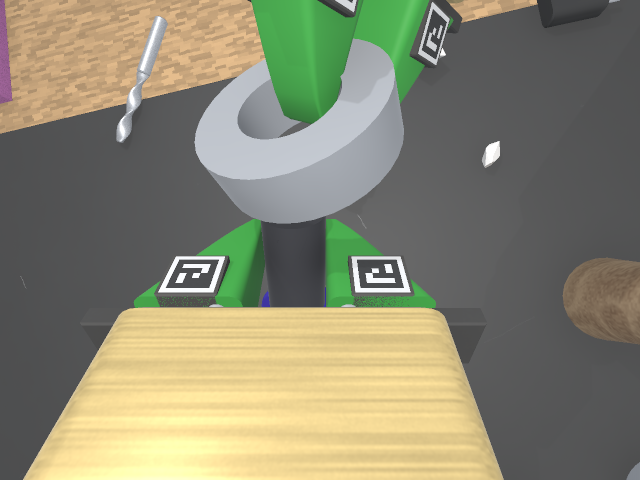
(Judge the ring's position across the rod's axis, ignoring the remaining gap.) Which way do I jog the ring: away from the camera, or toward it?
toward
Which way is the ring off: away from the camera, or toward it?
away
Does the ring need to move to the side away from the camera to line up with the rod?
No
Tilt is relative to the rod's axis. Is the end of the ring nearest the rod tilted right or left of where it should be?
right
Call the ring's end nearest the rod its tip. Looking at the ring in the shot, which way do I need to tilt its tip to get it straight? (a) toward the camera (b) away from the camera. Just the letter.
a
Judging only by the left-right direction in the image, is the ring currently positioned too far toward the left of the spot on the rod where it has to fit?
No
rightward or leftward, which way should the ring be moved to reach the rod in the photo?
leftward
